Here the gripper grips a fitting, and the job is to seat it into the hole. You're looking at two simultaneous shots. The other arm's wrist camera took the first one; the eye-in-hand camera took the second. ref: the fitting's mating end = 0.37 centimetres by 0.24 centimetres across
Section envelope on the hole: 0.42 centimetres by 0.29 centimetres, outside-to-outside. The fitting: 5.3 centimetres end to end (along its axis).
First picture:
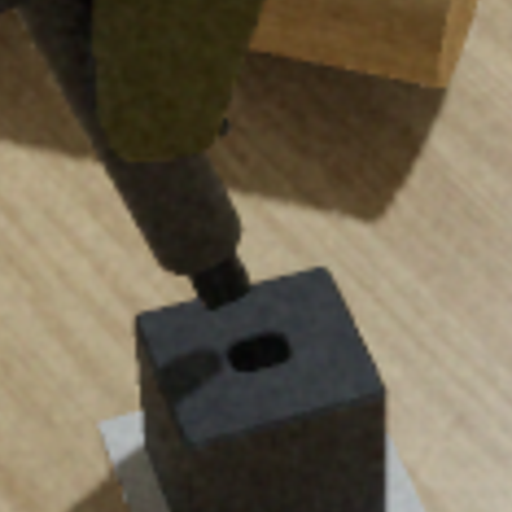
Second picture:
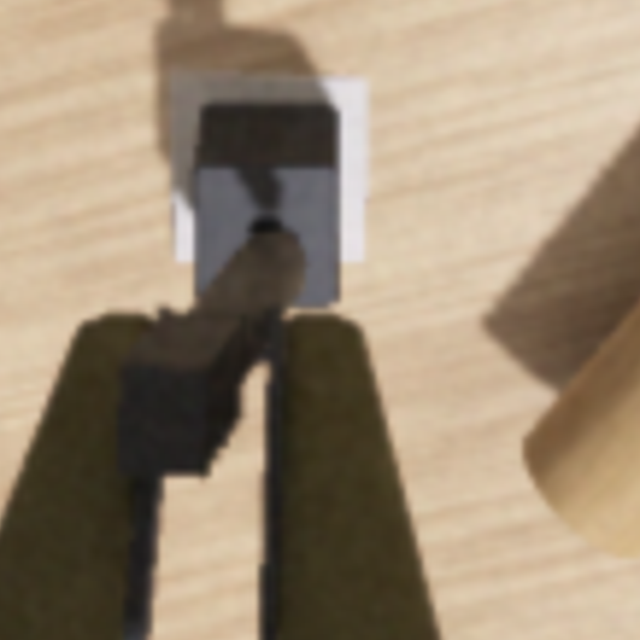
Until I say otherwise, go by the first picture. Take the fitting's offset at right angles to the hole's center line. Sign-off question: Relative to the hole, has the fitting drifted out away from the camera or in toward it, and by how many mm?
Out away from the camera, 1.2 mm

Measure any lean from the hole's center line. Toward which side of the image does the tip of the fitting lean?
Right

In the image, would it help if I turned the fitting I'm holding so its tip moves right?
No

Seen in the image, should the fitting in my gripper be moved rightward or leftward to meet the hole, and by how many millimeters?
Rightward, 2.0 mm

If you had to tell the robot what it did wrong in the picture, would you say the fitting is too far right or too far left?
I'd say it's too far left.

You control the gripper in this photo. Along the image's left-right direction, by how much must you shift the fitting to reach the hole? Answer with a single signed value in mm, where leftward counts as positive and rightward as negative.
-2.0 mm

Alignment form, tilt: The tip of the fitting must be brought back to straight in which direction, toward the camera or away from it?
The tip must be brought back 12.0° toward the camera.
